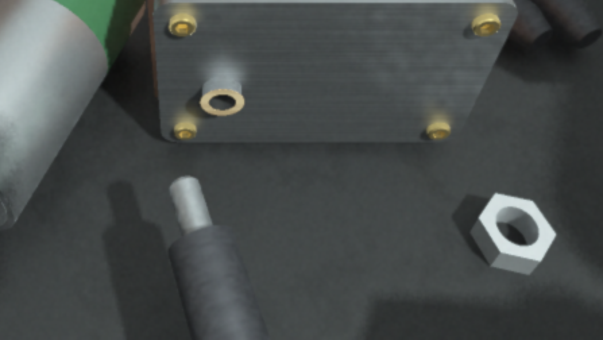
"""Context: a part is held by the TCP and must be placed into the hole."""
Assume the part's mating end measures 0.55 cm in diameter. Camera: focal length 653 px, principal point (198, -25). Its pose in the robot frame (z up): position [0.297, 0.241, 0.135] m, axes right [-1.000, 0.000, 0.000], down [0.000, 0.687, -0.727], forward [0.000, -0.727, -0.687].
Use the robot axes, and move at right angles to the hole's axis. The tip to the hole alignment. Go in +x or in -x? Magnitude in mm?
8 mm -x
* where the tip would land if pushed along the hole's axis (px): (184, 85)
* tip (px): (182, 181)
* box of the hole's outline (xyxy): [208, 94, 236, 110]
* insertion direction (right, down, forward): [0.00, -0.69, 0.73]

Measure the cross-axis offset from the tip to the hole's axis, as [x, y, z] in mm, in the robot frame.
[-7.8, 0.0, -5.7]

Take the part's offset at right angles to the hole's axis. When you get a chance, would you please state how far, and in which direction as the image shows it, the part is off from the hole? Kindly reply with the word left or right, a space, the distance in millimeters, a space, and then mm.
left 8 mm

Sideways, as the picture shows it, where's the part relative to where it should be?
Too far left
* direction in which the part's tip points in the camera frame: [-0.29, -0.70, 0.65]
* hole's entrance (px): (222, 102)

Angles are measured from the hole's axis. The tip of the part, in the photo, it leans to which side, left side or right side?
left

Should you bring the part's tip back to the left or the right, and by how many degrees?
The right, 17°

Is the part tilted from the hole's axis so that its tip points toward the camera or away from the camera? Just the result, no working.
toward

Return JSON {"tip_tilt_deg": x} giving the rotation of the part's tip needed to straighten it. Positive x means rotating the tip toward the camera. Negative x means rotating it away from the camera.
{"tip_tilt_deg": -4}

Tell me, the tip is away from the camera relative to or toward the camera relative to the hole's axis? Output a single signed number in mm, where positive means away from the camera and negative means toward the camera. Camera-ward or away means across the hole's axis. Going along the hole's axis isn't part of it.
-6

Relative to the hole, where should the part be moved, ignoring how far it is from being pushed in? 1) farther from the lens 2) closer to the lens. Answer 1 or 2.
1

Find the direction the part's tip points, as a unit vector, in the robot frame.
[0.29, -0.95, 0.06]
